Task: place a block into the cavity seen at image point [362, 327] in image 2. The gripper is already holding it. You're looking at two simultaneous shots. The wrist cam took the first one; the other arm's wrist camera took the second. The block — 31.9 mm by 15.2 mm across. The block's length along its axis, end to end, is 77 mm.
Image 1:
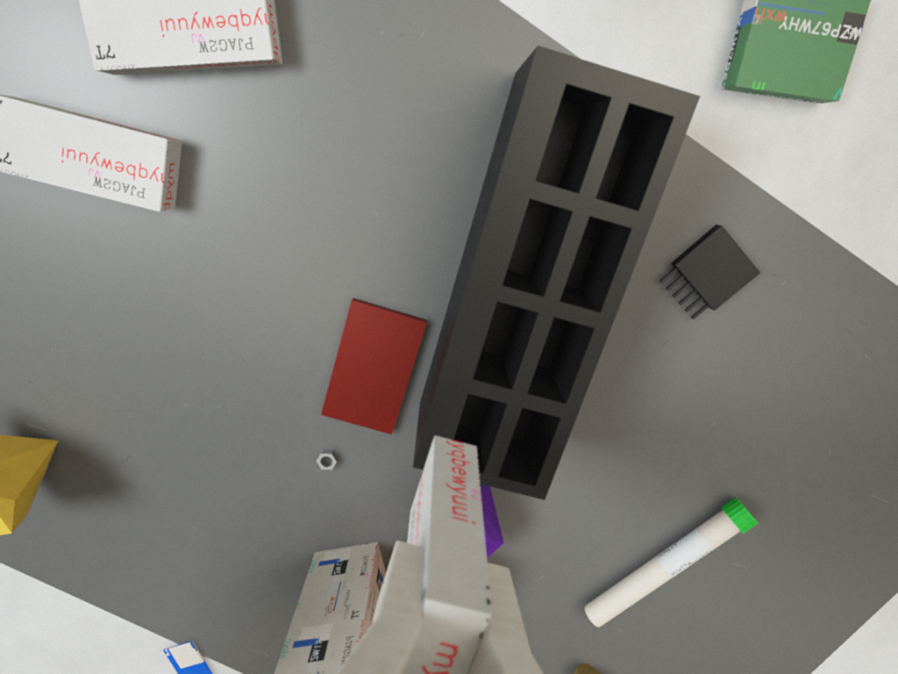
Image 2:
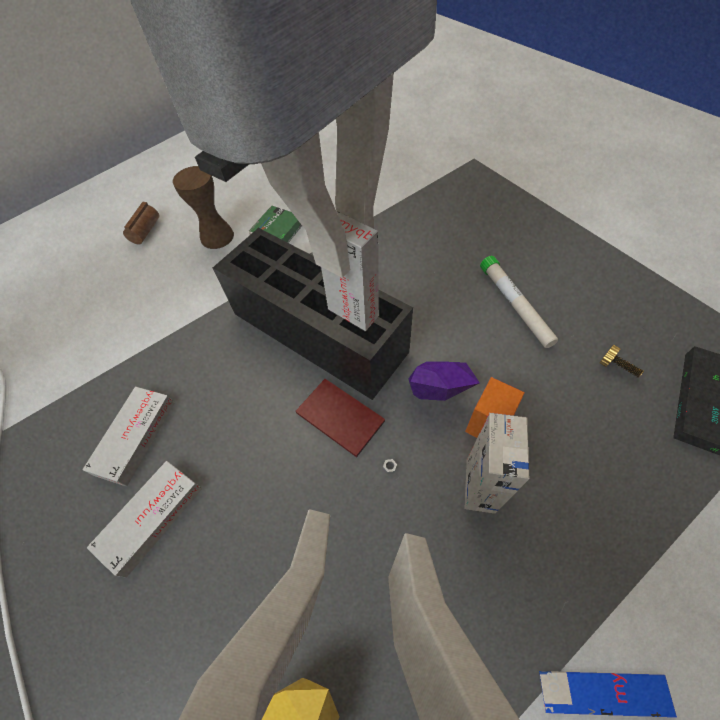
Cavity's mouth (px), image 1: (476, 434)
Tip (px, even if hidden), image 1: (442, 478)
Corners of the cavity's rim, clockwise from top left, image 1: (468, 393), (507, 403), (483, 473), (445, 463)
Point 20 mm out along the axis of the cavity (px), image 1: (478, 458)
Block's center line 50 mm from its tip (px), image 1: (440, 579)
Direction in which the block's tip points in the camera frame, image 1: [0.01, -0.32, 0.95]
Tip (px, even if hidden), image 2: (353, 313)
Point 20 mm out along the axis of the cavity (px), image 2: (361, 311)
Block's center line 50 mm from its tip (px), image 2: (348, 261)
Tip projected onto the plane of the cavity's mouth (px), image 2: (356, 340)
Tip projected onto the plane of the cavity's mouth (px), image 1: (443, 434)

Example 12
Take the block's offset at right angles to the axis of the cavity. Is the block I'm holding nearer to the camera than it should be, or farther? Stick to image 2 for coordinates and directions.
It's nearer than it should be.

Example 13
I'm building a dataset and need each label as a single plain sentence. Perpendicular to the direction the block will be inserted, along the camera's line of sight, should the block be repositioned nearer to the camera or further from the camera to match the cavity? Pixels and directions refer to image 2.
It should be repositioned further from the camera.

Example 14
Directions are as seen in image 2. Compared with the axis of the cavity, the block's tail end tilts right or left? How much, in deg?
Right, 0.5°

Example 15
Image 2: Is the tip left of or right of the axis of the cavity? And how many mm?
Left, 6 mm

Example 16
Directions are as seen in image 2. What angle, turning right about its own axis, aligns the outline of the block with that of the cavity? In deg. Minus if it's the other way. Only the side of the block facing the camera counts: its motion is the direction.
0.6
